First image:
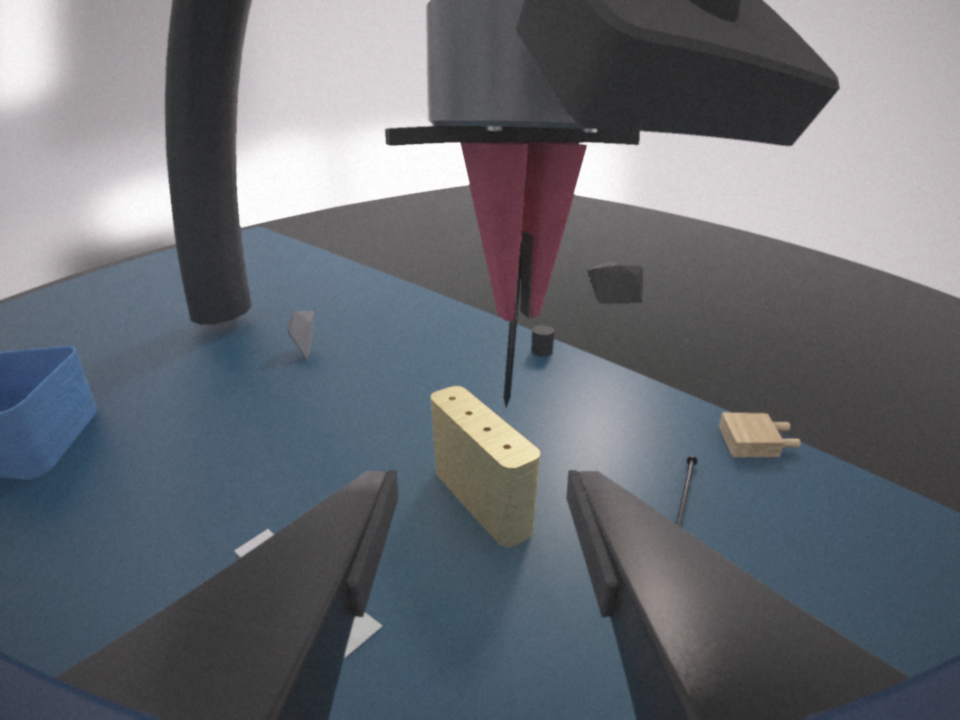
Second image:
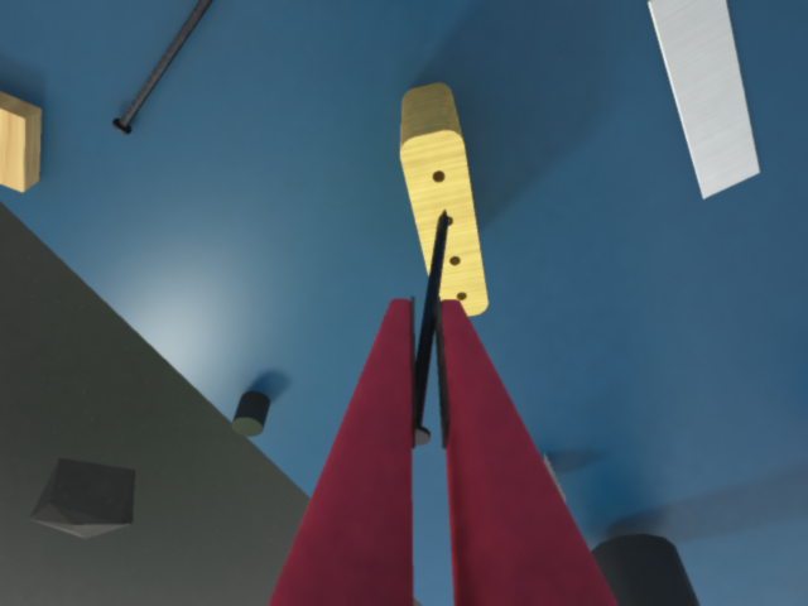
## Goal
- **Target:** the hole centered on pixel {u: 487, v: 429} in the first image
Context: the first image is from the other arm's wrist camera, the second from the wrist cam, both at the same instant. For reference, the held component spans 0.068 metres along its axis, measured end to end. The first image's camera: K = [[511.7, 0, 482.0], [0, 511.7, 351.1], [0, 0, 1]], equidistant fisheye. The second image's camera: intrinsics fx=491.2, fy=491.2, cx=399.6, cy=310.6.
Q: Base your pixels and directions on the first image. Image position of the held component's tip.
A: (505, 408)
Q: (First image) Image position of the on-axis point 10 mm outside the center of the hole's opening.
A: (487, 410)
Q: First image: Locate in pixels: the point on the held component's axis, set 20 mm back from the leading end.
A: (510, 361)
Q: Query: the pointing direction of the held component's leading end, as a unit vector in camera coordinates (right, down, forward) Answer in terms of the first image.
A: [-0.07, 0.96, 0.25]
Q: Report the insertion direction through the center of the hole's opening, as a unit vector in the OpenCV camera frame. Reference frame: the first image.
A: [0.00, 0.89, 0.45]
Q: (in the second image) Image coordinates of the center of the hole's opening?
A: (447, 221)
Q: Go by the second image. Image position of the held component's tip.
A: (445, 209)
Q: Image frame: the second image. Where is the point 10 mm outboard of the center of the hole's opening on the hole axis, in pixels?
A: (449, 237)
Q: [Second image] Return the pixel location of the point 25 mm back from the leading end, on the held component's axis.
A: (435, 273)
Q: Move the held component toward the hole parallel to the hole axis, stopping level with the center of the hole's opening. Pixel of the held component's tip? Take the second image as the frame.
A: (441, 178)
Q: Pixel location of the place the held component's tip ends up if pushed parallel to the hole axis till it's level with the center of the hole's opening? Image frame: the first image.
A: (504, 446)
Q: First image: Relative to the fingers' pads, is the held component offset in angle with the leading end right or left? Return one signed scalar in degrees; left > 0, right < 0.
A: 8
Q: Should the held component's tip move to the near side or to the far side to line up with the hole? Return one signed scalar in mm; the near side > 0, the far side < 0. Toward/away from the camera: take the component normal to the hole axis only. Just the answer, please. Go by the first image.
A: -13
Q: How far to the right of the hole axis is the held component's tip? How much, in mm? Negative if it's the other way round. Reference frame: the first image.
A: 8
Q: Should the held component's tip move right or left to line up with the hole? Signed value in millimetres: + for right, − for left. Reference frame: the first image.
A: -8
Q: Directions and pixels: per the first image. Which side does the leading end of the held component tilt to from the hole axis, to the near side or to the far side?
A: Near side
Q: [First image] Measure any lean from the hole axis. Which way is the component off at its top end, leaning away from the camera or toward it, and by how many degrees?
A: Away from the camera, 12°
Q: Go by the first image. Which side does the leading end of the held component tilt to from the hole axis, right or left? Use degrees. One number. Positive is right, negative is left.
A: -4
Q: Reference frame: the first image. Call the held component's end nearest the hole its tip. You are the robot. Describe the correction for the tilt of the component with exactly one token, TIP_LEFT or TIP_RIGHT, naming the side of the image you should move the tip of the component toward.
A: TIP_RIGHT
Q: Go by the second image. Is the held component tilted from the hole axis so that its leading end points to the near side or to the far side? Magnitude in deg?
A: 9° to the near side
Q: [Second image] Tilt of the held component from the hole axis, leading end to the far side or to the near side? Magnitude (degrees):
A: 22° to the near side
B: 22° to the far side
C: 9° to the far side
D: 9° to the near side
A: D
